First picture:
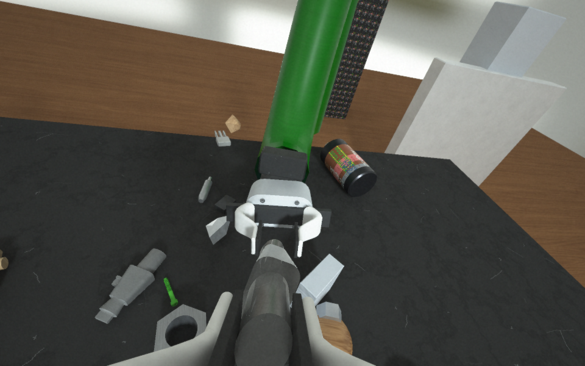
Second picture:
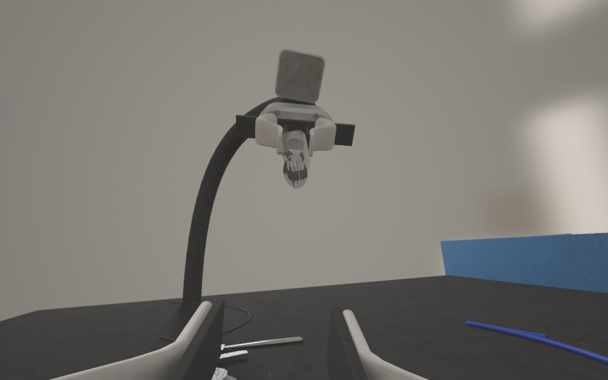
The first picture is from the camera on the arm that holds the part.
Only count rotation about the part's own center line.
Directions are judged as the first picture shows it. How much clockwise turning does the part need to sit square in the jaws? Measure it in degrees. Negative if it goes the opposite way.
-16
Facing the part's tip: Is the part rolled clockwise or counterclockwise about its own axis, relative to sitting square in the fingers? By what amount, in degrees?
counterclockwise, 16°
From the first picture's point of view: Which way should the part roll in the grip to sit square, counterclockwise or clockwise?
counterclockwise
